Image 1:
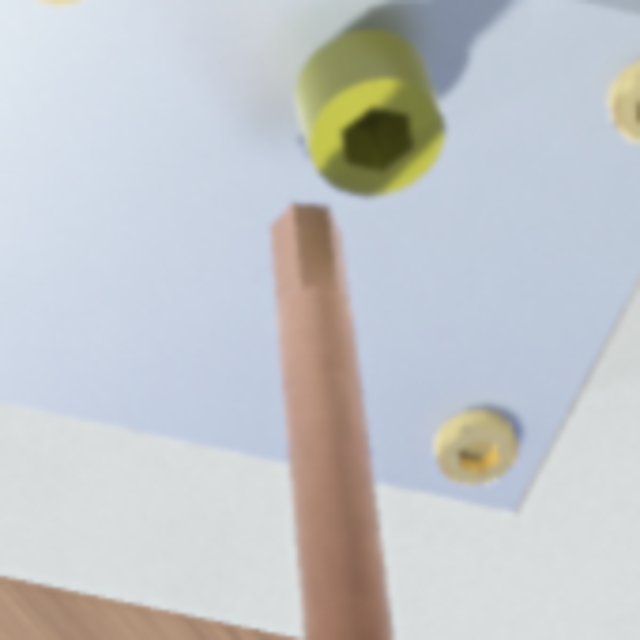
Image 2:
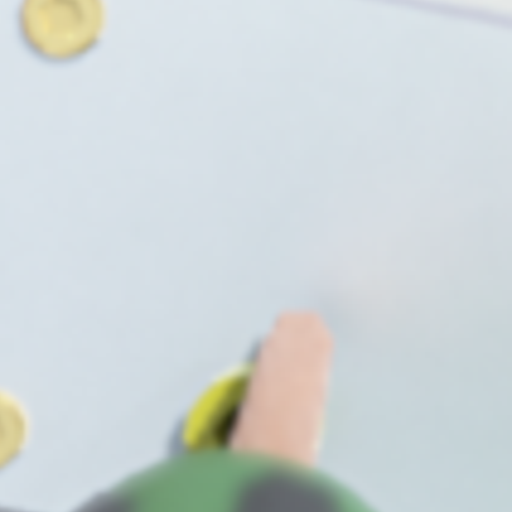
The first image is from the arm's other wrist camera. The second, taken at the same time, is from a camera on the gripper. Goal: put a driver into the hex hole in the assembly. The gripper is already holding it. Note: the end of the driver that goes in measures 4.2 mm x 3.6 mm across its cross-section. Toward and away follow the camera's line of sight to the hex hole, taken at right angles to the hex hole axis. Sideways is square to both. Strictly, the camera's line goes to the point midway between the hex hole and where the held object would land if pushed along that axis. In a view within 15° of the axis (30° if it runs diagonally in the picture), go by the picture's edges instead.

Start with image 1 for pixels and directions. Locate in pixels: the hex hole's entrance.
(377, 139)
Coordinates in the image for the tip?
(305, 228)
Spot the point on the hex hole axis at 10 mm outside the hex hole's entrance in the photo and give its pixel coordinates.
(405, 231)
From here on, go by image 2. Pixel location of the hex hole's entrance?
(248, 436)
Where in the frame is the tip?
(299, 339)
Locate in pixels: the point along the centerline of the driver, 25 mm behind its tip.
(284, 403)
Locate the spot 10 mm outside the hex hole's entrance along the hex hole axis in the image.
(226, 461)
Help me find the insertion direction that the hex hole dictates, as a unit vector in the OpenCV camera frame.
[0.00, -0.09, 1.00]
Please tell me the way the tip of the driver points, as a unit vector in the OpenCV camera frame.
[-0.08, -0.11, 0.99]
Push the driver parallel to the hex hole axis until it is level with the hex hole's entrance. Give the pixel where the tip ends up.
(299, 339)
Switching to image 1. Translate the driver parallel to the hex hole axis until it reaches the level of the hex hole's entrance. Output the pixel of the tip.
(304, 225)
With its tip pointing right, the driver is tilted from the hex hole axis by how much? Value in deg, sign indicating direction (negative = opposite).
+4
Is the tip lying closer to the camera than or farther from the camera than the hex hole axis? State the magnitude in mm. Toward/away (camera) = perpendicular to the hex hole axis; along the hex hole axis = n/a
4 mm farther
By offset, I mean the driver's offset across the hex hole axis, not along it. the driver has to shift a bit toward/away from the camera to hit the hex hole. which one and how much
toward, 4 mm
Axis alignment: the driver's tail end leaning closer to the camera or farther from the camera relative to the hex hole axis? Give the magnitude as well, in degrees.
3° closer
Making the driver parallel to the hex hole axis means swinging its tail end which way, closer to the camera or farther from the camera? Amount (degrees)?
3° farther
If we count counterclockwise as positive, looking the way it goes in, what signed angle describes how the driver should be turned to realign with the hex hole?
-12°
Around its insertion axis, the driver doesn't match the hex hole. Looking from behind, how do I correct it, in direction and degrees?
Clockwise by 12°
